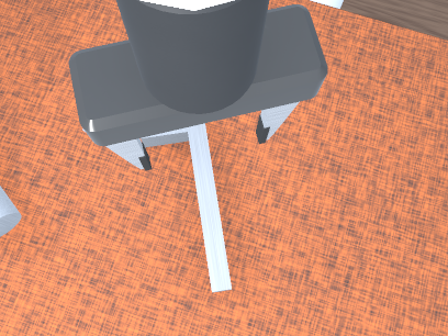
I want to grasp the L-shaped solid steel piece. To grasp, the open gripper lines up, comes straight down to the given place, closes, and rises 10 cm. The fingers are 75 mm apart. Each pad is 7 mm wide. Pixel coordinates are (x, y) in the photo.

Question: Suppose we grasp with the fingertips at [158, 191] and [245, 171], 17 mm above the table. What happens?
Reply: It's held firmly, and lifts cleanly.
